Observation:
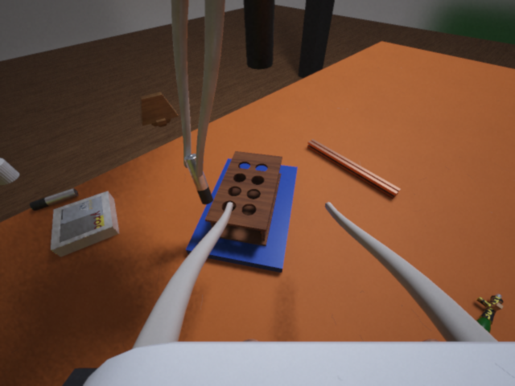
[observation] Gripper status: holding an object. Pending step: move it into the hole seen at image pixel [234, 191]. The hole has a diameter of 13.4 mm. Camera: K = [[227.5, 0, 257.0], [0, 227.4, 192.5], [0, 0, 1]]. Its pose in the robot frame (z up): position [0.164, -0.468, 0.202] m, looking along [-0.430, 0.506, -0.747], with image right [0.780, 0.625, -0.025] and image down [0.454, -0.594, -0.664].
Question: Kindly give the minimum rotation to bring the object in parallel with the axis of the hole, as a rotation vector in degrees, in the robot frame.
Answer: [5, 16, 0]
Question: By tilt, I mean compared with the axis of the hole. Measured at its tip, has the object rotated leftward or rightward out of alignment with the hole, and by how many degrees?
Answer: Rightward, 5°
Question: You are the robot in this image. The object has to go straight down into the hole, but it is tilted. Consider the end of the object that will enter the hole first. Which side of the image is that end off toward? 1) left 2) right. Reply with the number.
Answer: 2
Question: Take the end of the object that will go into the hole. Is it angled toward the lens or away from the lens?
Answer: Toward the lens
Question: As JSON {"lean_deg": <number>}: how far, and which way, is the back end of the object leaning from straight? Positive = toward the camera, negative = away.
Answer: {"lean_deg": -16}
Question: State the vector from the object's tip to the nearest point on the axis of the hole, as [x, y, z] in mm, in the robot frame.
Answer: [4.1, 29.4, 0.0]
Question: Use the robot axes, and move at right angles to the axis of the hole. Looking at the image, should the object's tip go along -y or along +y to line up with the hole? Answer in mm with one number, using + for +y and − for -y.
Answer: +29.4
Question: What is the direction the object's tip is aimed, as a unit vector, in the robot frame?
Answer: [0.28, -0.09, -0.96]
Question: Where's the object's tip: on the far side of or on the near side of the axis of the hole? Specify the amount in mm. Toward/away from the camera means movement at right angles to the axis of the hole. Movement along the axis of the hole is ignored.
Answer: 14.1 mm to the near side
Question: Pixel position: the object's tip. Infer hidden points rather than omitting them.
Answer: (207, 201)
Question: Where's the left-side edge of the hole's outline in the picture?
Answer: (227, 192)
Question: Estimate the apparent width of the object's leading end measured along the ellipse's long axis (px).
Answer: 12
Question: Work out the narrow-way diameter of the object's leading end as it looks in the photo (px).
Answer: 6
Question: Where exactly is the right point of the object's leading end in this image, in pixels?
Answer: (213, 199)
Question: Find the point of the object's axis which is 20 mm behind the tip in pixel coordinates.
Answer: (200, 182)
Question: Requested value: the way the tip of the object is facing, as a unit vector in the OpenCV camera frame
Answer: [0.18, 0.82, 0.55]
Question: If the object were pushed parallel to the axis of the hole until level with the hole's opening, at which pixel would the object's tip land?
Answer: (209, 208)
